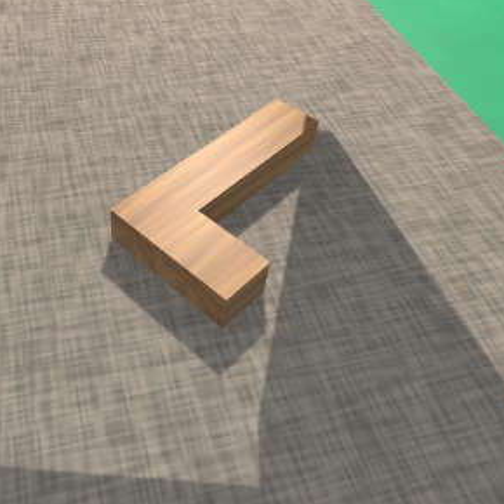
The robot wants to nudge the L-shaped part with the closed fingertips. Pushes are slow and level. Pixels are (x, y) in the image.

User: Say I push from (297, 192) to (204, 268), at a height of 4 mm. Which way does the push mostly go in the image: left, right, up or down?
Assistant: left

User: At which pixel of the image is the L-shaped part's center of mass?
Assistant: (218, 197)

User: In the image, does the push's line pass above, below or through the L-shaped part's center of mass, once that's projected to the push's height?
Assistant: Below it

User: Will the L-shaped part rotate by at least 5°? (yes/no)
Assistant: yes
